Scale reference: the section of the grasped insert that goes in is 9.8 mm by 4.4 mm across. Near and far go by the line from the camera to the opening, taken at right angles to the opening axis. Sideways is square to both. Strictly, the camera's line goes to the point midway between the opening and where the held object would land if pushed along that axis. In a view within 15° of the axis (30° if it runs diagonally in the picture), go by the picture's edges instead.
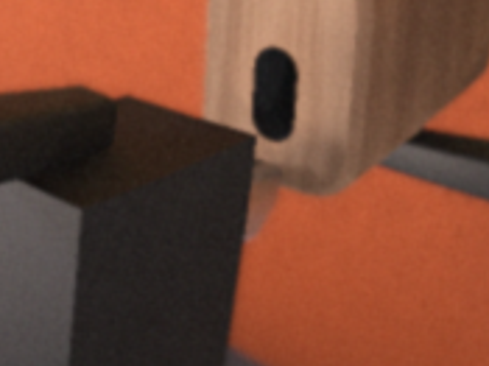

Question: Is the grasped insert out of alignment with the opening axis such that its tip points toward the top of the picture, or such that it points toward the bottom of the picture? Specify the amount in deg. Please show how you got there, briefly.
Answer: Tip at [271, 184]
30 mm back along its center line: [75, 280]
If it were straight, that would be at [74, 302]
The difference has a component of 19.5 px toward the top of the picture
At about 11.18 px/mm, that's 19.5 / 11.18 = 1.7 mm
Its tail end leans asin(1.7 / 30) = 3° that way, so its tip points toward the bottom of the picture
Answer: Down, 3°
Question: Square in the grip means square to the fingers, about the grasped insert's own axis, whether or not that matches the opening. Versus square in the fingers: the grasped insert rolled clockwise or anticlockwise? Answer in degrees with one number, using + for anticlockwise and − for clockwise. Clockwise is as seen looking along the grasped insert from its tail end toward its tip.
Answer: 3
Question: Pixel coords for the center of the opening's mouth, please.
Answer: [274, 95]
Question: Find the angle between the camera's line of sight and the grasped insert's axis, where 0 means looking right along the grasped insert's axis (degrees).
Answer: 38°
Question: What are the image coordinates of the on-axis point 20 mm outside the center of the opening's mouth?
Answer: [151, 159]
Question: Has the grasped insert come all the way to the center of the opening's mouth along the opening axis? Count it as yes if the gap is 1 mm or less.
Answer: Yes
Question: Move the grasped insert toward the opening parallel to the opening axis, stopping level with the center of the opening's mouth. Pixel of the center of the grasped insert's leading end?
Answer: [273, 183]
